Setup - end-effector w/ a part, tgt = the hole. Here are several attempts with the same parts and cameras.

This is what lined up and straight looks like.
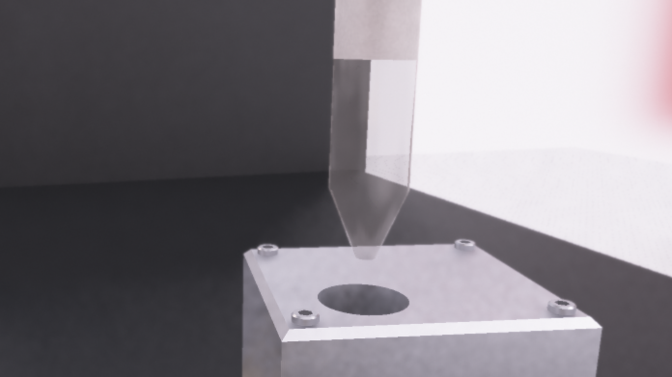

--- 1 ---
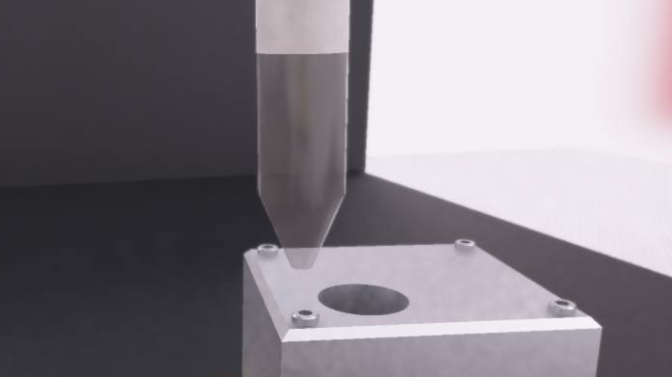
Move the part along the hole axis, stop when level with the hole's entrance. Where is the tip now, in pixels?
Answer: [300, 316]

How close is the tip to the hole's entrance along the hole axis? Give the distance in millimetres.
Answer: 10.3 mm

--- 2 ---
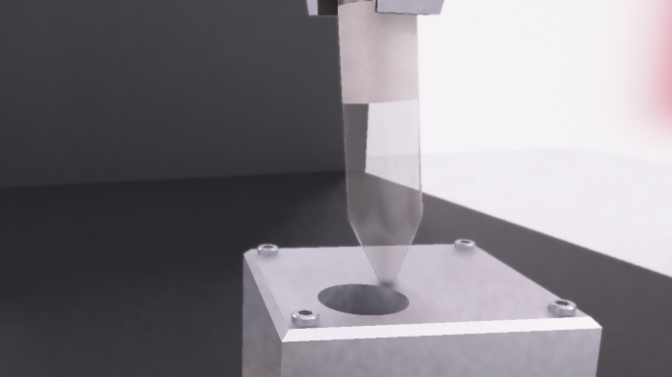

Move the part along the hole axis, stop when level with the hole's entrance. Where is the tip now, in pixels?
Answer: [387, 281]

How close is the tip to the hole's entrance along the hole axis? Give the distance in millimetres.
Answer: 0.5 mm

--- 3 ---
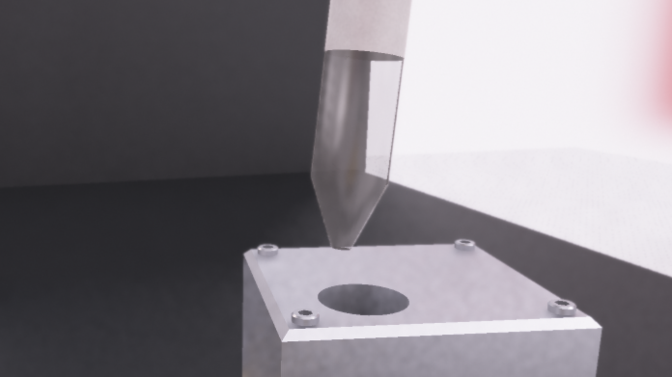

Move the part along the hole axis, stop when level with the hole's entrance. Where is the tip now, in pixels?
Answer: [339, 293]

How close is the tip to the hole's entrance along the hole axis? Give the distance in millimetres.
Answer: 10.0 mm

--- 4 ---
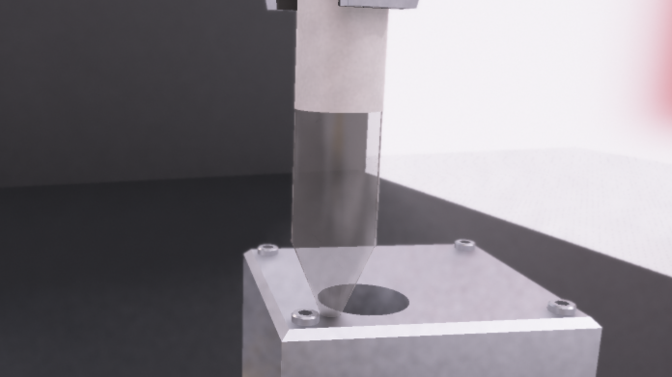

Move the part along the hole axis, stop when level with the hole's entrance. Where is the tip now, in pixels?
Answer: [330, 314]

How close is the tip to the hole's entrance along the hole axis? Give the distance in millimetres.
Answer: 0.1 mm

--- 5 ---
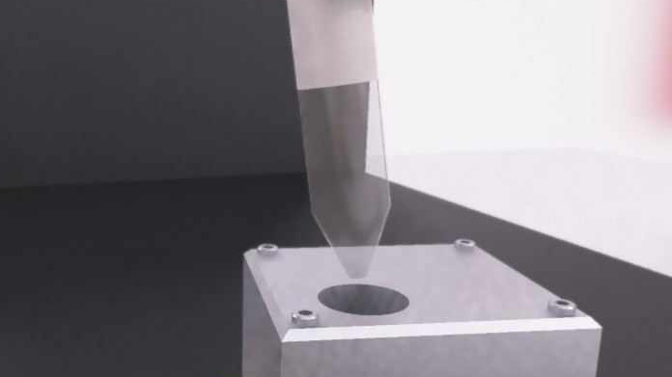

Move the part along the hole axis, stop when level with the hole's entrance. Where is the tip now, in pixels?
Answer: [357, 295]

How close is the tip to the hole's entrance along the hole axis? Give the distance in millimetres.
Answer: 4.4 mm

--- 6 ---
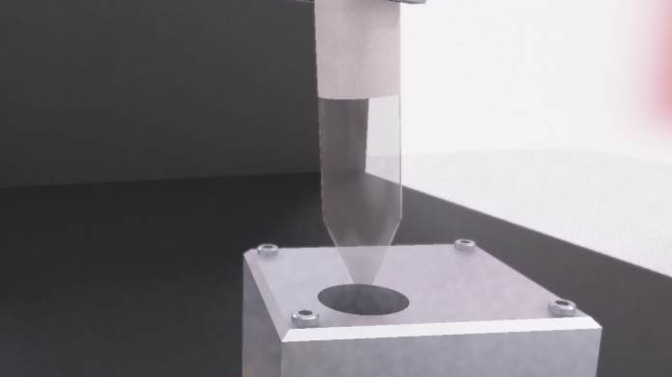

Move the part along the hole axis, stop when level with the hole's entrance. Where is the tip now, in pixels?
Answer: [363, 293]

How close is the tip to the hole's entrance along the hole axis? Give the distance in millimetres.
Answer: 2.5 mm
